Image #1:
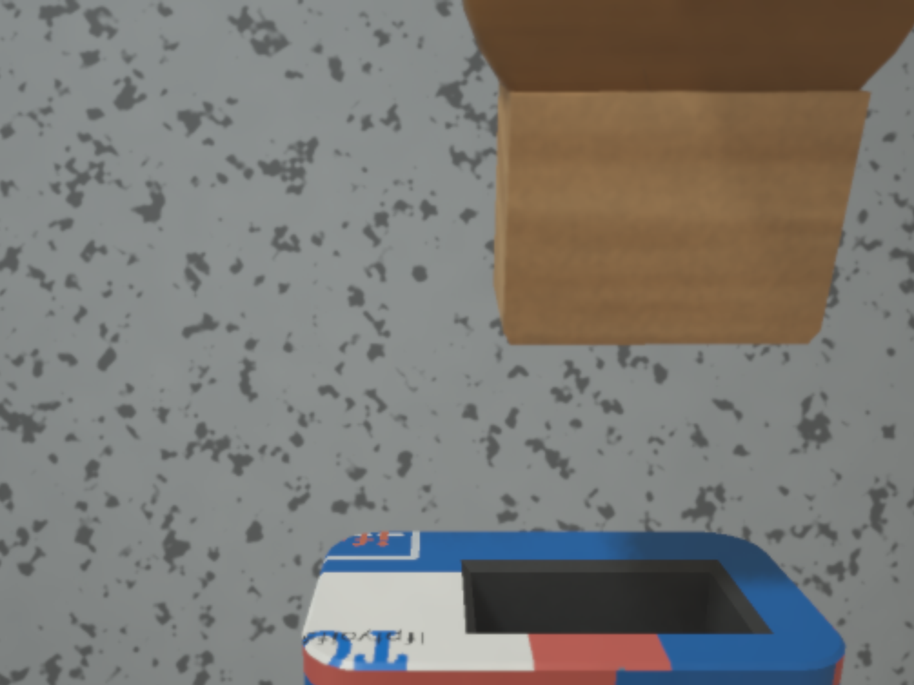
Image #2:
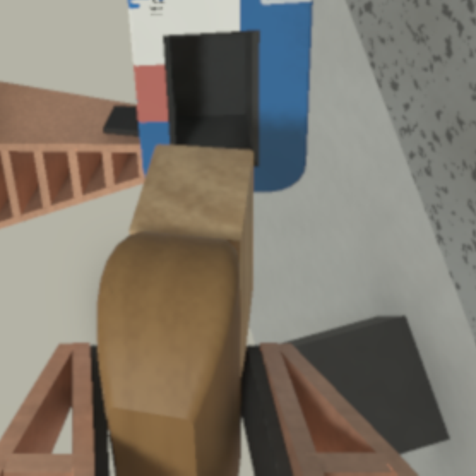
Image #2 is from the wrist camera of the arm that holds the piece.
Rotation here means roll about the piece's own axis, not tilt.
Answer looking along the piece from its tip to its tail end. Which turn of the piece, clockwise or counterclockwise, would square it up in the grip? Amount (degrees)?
Counterclockwise, 6.9°

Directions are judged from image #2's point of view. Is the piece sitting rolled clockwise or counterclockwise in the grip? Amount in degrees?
Counterclockwise, 6.9°
